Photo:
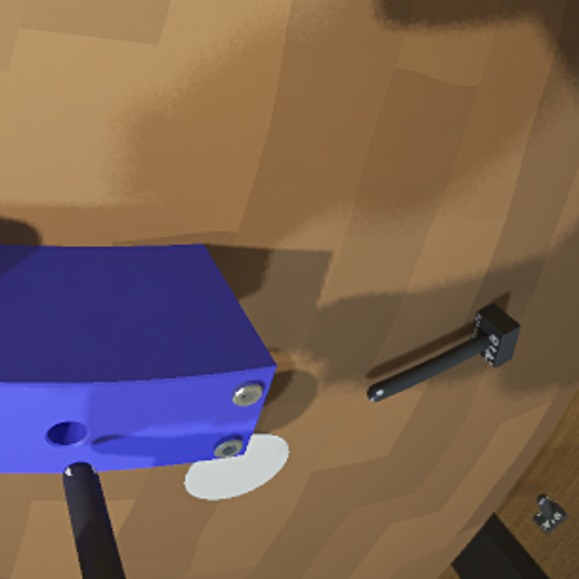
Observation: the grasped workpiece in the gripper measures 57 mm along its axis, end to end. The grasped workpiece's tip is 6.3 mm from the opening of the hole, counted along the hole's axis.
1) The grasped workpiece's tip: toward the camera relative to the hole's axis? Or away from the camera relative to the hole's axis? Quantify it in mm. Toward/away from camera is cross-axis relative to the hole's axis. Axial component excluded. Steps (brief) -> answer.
Tip at (77, 465), hole at (67, 435)
Gap along the axis ≈ 6.3 mm
Pushed straight in, it lands at (73, 441)
Its miss has a component of 7.4 px away from the camera
Scale that way ≈ 3.1 px/mm
Offset = 7.4 / 3.1 = 2.4 mm
=> away, 2.4 mm

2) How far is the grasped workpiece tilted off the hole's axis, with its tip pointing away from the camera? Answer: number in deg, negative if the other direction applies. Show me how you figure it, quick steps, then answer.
Tip at (77, 465)
20 mm back along its center line: (97, 549)
If it were straight, that would be at (92, 548)
The difference has a component of 1.7 px away from the camera
At about 2.71 px/mm, that's 1.7 / 2.71 = 0.6 mm
Its tail end leans asin(0.6 / 20) = 2° that way, so its tip points toward the camera
=> -2

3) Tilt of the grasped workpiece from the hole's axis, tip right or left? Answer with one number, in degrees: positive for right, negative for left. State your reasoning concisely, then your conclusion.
Tip at (77, 465)
20 mm back along its center line: (97, 549)
If it were straight, that would be at (92, 548)
The difference has a component of 4.0 px right
At about 6.31 px/mm, that's 4.0 / 6.31 = 0.6 mm
Its tail end leans asin(0.6 / 20) = 2° that way, so its tip points left
=> -2

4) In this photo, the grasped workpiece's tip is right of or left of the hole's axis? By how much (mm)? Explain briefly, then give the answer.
Tip at (77, 465), hole at (67, 435)
Gap along the axis ≈ 6.3 mm
Pushed straight in, it lands at (73, 441)
Its miss has a component of 4.6 px right
Scale that way ≈ 5.36 px/mm
Offset = 4.6 / 5.36 = 0.9 mm
=> right, 0.9 mm
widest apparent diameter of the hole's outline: 40 px
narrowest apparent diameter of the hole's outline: 23 px
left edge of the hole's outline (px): (47, 437)
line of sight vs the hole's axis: 49°
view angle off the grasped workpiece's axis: 54°
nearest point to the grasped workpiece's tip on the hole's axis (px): (71, 458)
